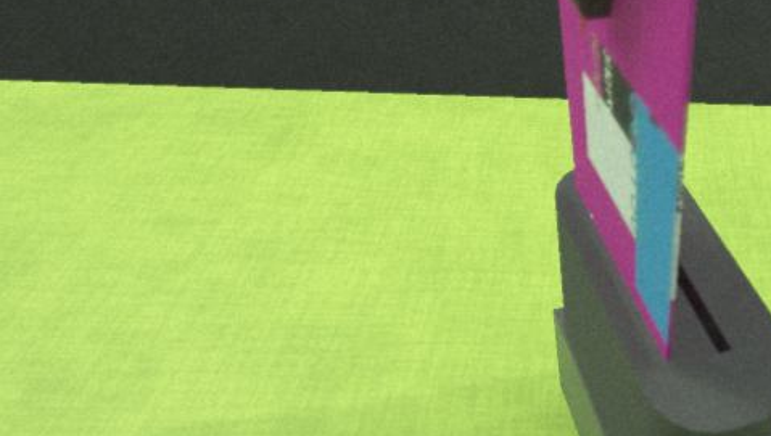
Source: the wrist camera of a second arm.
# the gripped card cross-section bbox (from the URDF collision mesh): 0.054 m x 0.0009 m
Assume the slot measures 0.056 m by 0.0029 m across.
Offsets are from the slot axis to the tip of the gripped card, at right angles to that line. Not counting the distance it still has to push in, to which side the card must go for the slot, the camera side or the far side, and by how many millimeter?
To the far side, 5.1 mm.

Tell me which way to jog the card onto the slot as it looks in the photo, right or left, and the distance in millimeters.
Right, 10.9 millimeters

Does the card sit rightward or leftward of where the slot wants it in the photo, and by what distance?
Leftward, 10.9 mm

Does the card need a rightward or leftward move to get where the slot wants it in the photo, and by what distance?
Rightward, 10.9 mm

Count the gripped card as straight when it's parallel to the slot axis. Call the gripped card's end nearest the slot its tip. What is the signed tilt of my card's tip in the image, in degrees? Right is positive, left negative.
2°

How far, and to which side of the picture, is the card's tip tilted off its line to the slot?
2° to the right

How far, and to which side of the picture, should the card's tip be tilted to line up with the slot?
2° to the left
